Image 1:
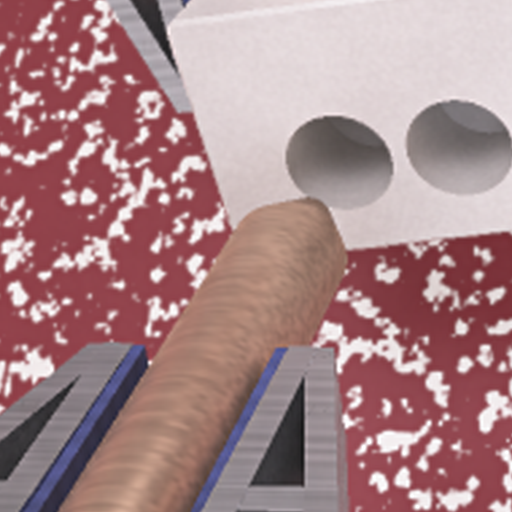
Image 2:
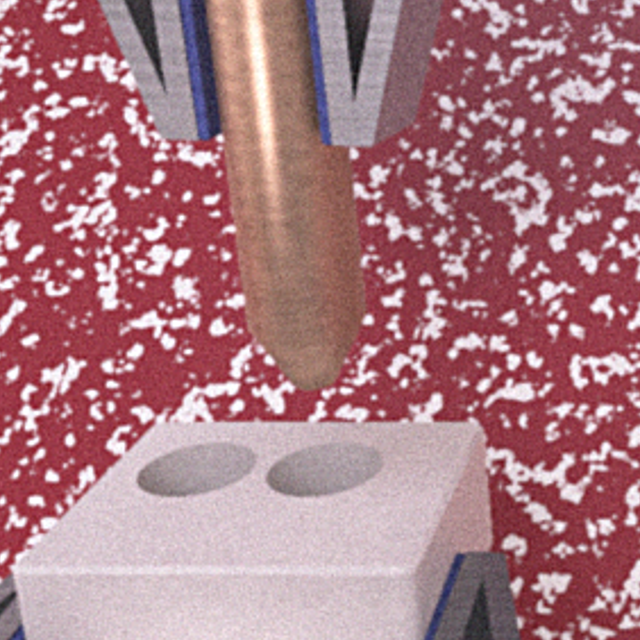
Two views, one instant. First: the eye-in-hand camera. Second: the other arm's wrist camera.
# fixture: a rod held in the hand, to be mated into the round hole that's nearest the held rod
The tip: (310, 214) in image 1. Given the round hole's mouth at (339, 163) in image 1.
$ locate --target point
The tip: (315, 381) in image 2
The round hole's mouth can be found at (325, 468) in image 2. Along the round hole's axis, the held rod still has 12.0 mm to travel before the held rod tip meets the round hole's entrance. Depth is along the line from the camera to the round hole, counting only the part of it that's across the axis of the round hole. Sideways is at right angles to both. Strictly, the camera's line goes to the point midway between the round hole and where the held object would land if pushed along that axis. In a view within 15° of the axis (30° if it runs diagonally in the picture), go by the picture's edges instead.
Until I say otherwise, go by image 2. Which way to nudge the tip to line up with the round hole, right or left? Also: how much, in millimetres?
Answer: 0.0 mm

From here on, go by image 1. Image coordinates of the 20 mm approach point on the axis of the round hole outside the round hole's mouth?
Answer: (290, 251)

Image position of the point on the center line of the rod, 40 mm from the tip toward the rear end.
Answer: (187, 436)

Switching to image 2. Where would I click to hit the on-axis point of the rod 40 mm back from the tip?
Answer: (278, 62)

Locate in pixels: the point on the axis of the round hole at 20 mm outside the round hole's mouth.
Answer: (308, 321)

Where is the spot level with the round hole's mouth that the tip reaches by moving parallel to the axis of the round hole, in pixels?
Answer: (325, 468)

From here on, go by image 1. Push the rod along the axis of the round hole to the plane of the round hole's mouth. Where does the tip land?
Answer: (339, 163)
